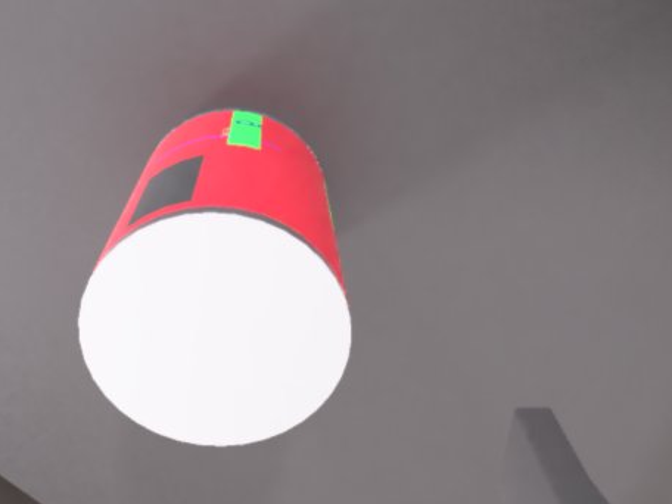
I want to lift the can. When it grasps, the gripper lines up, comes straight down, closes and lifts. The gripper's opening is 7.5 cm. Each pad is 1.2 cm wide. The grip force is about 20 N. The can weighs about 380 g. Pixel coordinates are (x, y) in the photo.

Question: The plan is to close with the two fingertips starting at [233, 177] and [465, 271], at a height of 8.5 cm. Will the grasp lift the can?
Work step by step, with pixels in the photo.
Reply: Way in: a finger hits the can at [200, 225].
Answer: No.
